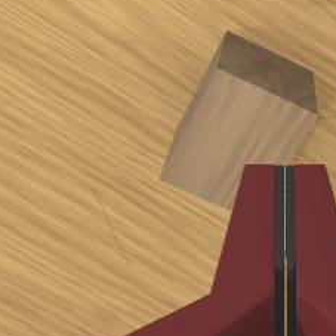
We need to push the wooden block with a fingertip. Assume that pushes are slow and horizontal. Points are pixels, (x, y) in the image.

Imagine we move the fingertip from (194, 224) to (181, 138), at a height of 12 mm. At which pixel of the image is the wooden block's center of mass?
(240, 122)

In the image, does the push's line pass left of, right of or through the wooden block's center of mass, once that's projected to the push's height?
Left of it

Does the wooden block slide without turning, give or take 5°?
No.
